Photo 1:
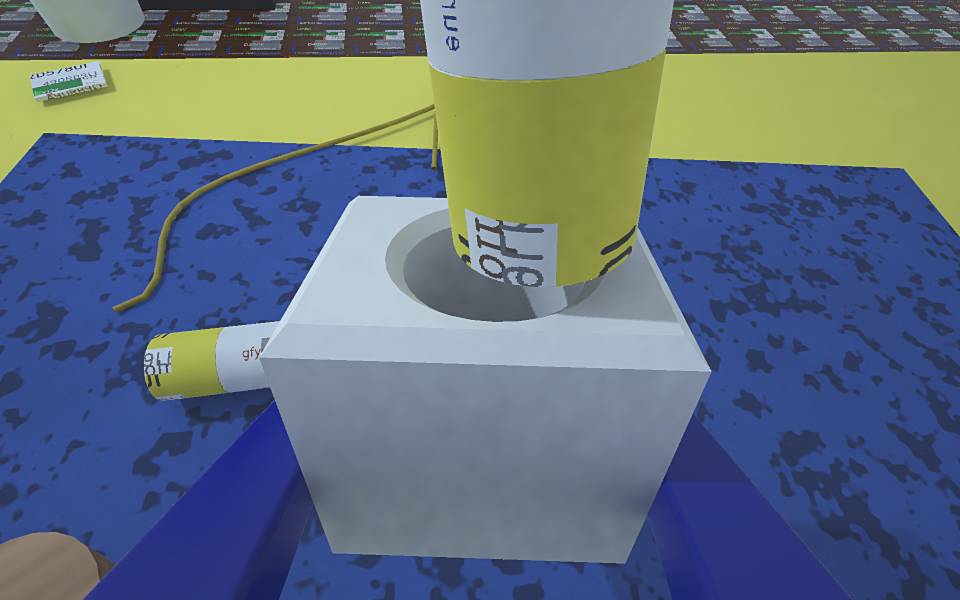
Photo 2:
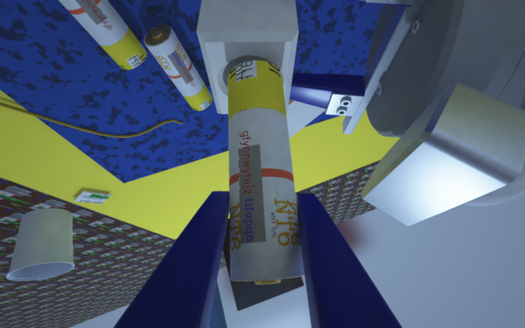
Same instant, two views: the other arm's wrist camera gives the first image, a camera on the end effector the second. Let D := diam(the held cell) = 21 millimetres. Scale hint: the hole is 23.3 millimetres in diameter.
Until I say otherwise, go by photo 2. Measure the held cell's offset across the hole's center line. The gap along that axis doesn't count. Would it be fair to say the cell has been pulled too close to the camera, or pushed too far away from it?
pulled
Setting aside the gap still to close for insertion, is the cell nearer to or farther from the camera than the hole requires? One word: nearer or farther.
nearer
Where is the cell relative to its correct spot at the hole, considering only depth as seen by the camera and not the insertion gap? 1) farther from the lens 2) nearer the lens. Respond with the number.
2
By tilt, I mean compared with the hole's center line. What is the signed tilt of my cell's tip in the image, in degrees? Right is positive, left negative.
-3°
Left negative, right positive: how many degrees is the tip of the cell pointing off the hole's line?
-3°
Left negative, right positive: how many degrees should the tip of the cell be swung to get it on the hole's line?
3°
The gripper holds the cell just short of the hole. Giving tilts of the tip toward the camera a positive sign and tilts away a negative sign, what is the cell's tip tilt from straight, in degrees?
+5°
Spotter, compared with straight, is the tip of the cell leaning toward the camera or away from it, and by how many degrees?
Toward the camera, 5°
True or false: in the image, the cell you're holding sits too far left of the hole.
False
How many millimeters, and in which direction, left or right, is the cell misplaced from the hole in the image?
1.7 mm, right
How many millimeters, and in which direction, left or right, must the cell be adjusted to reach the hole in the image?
1.7 mm, left
